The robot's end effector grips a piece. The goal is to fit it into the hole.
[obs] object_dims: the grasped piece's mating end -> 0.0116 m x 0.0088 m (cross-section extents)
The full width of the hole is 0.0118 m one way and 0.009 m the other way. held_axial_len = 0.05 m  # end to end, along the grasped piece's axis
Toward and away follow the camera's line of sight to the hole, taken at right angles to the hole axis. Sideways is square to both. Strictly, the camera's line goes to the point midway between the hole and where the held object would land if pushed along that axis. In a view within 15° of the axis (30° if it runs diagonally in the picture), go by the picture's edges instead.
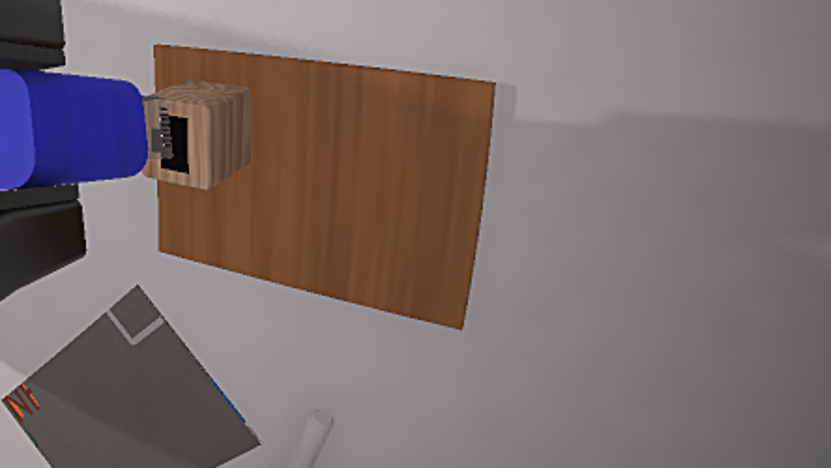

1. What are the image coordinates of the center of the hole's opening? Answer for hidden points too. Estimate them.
[174, 143]
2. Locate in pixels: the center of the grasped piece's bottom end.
[155, 129]
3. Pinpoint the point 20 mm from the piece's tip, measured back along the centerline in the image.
[103, 129]
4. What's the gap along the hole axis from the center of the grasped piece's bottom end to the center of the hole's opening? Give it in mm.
7 mm
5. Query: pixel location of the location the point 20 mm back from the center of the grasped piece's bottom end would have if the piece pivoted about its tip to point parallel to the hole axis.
[91, 158]
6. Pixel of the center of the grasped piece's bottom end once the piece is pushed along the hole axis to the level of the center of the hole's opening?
[174, 120]
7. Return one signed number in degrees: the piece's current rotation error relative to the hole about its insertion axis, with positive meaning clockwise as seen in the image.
-14.3
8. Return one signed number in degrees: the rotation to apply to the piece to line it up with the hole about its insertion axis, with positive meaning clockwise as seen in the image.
14.3
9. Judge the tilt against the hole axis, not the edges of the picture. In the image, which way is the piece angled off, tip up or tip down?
Tip down
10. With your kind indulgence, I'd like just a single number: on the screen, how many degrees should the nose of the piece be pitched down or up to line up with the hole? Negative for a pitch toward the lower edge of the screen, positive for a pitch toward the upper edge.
+10.3°
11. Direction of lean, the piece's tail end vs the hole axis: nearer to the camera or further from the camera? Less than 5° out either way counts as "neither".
nearer
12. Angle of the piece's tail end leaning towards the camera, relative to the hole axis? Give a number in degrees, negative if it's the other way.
13.9
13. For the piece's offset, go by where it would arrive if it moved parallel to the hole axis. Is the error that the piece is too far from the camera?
No
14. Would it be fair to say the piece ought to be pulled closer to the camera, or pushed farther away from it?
pushed
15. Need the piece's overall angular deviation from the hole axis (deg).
17.2°
